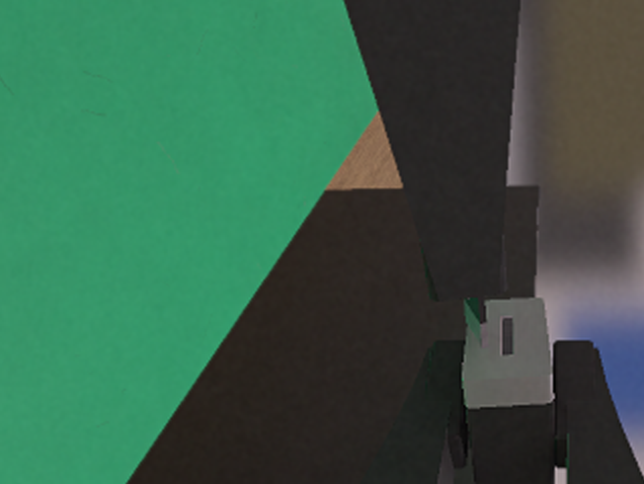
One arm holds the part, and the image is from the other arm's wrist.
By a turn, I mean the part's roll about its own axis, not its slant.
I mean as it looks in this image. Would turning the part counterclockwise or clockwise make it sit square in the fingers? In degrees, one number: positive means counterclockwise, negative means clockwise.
-12
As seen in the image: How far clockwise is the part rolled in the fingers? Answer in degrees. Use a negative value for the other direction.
-12
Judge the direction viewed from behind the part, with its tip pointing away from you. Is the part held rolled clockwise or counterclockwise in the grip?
Counterclockwise
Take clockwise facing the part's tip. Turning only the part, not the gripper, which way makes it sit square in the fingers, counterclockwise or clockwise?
Counterclockwise
